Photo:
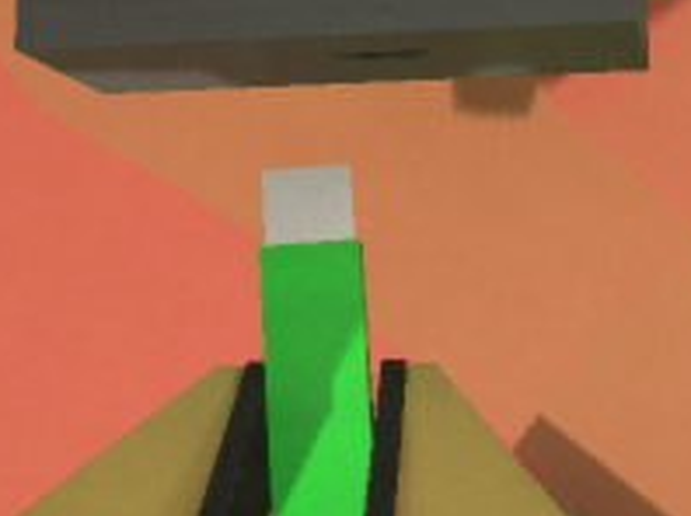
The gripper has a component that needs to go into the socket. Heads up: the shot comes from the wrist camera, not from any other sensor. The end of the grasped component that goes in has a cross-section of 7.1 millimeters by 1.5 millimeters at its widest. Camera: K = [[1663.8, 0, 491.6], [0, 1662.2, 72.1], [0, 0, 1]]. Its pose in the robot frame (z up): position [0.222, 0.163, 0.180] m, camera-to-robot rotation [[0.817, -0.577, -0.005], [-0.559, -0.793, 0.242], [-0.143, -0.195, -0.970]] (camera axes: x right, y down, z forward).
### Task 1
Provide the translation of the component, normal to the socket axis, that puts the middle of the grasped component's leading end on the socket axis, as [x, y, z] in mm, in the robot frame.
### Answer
[4.9, -3.3, -2.7]
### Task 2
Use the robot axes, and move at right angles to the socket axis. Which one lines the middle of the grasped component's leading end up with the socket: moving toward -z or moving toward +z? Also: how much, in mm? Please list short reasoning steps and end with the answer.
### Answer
Move to the right ≈ 6.4 mm, along [0.81, -0.54, -0.23]
Move further from the camera ≈ 1.3 mm, along [-0.19, 0.13, -0.97]
z: 6.4 × -0.23 + 1.3 × -0.97 = -2.7 mm
Answer: 2.7 mm -z
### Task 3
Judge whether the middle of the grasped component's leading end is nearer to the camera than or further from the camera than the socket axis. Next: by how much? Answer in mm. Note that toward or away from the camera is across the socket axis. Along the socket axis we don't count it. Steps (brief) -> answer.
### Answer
Leading end at (306, 167), socket at (384, 55)
Gap along the axis ≈ 9.6 mm
Pushed straight in, it lands at (307, 51)
Its miss has a component of 3.2 px nearer to the camera
Scale that way ≈ 2.55 px/mm
Offset = 3.2 / 2.55 = 1.3 mm
Answer: 1.3 mm nearer
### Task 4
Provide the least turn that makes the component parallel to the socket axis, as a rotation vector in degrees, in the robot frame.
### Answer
[0, 0, -4]
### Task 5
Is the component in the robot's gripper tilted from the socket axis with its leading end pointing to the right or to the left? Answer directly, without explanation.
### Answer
Left
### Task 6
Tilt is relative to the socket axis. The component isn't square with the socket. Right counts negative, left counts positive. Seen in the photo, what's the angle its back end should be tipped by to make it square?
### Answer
4°
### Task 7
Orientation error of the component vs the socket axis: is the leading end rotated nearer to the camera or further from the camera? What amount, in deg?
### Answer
1 degree further
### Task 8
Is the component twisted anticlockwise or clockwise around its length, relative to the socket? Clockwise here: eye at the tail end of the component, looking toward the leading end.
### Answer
Clockwise
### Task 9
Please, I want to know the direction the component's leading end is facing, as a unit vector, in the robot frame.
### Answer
[0.50, 0.87, 0.00]
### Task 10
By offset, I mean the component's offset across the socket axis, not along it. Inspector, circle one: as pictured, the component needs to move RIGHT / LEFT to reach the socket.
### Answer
Right
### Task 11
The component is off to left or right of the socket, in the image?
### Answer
Left
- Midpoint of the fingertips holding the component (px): (328, 423)
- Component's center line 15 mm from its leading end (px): (317, 354)
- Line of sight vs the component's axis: 81 degrees
